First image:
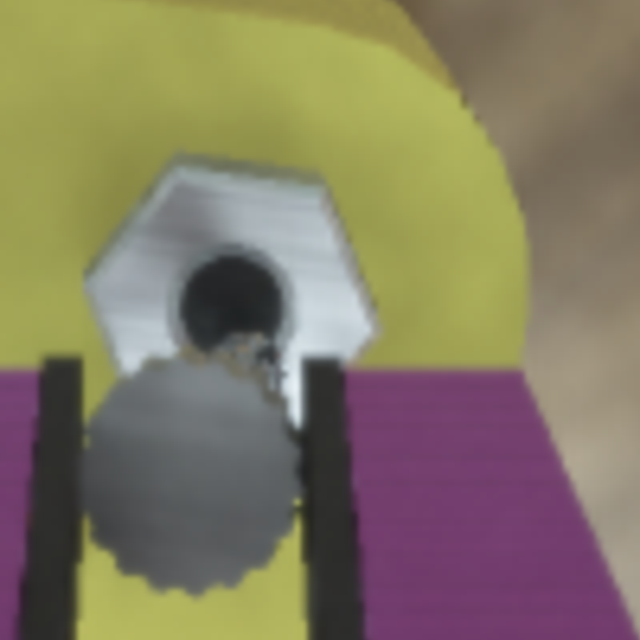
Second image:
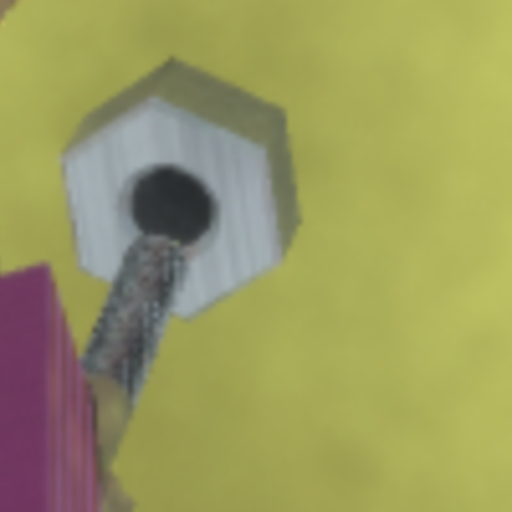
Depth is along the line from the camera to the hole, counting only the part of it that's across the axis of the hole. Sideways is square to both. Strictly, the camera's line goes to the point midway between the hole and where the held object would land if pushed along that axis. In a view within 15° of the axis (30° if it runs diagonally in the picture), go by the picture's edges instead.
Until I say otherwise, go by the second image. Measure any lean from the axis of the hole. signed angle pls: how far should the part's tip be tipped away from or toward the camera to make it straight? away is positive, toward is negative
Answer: +5°
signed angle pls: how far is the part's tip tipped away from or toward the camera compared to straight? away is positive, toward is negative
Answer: -5°
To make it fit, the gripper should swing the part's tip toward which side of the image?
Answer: Right
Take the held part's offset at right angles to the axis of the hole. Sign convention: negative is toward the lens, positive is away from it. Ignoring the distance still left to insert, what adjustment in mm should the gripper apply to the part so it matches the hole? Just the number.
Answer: 1.1
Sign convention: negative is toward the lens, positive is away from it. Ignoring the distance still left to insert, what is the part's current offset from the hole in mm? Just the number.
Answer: -1.1
